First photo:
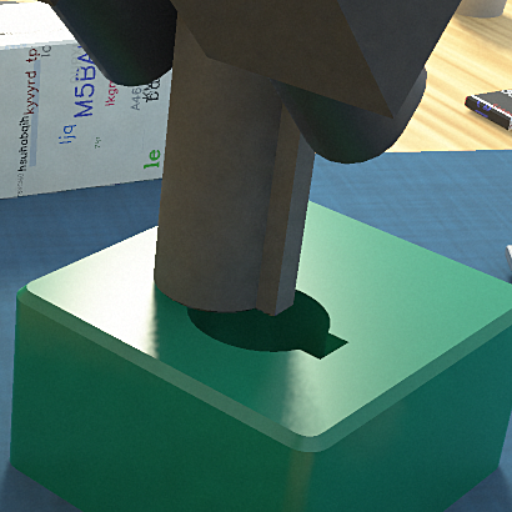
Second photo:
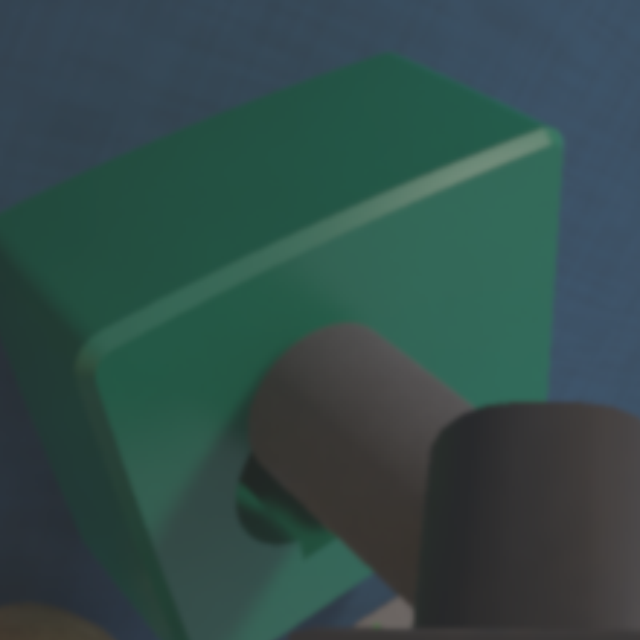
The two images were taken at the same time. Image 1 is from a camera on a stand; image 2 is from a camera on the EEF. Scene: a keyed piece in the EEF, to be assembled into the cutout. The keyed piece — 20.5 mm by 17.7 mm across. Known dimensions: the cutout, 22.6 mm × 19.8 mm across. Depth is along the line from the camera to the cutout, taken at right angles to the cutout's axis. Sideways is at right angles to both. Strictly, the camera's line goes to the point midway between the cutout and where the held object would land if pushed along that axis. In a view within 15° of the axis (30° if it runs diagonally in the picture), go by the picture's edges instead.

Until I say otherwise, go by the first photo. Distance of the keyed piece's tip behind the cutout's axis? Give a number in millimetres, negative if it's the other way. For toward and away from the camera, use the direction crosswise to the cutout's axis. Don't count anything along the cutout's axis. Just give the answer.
7

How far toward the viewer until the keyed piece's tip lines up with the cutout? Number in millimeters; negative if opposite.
7
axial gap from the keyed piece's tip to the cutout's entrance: 0 mm
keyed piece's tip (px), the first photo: [214, 283]
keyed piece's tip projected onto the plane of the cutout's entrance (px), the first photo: [214, 284]
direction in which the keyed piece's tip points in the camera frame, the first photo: [-0.06, 0.88, 0.48]
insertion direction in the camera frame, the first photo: [-0.06, 0.88, 0.48]
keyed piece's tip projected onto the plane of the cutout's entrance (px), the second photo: [317, 397]
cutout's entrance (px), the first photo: [258, 314]
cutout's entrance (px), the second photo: [312, 469]

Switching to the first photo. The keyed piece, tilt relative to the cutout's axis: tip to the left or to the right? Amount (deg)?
0.0°
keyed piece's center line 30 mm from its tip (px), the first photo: [237, 85]
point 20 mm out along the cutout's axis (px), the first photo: [276, 182]

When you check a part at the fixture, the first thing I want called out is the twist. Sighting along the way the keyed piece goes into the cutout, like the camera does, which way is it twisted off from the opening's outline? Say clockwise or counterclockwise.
counterclockwise

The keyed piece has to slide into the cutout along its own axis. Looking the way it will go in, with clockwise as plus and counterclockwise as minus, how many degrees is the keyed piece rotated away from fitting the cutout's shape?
-3.1°
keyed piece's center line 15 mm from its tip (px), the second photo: [409, 476]
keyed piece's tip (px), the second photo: [318, 397]
